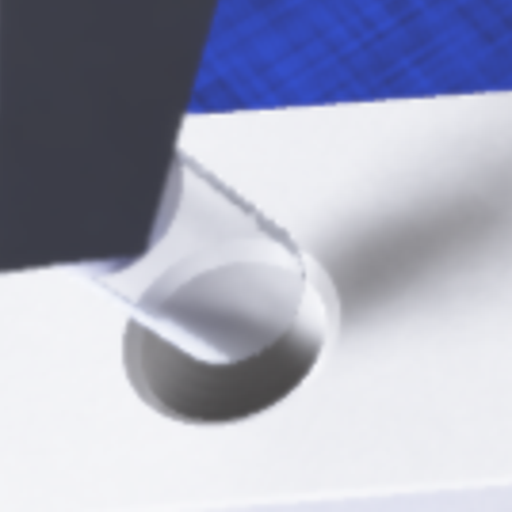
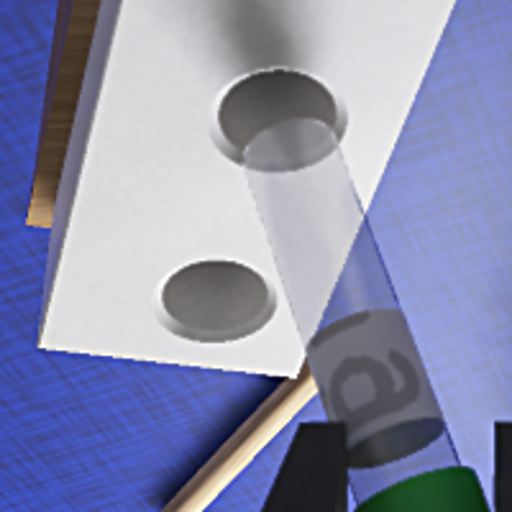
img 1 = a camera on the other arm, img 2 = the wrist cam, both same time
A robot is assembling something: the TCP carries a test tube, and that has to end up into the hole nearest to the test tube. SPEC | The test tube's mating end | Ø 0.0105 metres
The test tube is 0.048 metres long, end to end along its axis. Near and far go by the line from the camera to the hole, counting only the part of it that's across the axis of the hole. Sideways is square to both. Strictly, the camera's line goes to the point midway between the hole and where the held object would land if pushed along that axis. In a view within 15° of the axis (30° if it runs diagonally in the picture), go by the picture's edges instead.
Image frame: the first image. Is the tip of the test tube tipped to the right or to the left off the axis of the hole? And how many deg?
right, 15.6°
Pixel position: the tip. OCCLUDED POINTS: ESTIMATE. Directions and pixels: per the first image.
(239, 291)
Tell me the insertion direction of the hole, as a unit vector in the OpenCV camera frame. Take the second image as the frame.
[-0.12, -0.65, 0.75]
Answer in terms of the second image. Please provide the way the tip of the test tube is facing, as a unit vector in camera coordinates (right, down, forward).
[-0.34, -0.79, 0.50]
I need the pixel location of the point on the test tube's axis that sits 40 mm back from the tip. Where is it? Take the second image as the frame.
(410, 489)
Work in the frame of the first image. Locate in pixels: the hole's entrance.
(231, 330)
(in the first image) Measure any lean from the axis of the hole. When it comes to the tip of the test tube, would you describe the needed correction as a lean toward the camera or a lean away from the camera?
Toward
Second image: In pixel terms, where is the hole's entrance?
(278, 122)
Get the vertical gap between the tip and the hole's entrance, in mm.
5.2 mm
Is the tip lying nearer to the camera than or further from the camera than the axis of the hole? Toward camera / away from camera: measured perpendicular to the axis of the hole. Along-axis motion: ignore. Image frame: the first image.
nearer
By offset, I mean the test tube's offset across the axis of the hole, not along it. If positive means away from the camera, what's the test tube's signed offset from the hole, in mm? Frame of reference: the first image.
-0.9 mm
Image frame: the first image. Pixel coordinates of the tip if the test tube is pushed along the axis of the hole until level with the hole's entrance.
(251, 333)
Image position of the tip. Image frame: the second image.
(286, 144)
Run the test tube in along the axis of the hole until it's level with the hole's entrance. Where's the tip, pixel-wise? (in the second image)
(285, 113)
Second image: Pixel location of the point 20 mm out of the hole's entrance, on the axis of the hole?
(284, 253)
